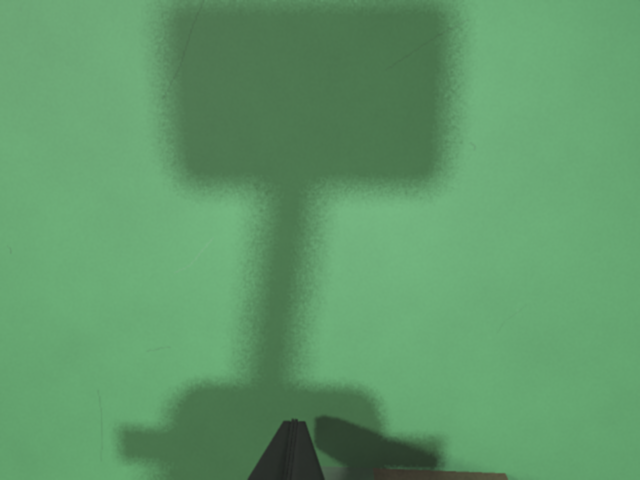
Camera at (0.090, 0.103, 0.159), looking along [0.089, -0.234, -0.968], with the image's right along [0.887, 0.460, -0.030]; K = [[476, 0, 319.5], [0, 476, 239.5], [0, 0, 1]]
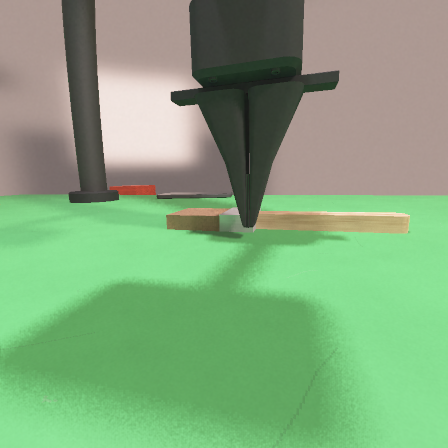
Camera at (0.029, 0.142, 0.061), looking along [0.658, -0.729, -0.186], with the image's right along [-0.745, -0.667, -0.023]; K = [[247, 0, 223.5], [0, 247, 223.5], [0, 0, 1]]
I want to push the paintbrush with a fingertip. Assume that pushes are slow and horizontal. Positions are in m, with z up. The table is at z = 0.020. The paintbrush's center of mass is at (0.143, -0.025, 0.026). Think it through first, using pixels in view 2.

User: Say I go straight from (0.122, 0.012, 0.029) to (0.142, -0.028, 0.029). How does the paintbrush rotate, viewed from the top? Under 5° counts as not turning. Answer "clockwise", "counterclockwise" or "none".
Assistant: Center of mass: (257, 219)
Path: (251, 226) to (260, 215)
Looking along the push, its line passes 0.002 m right of the center of mass.
That leaves almost no lever to turn it.
Answer: none
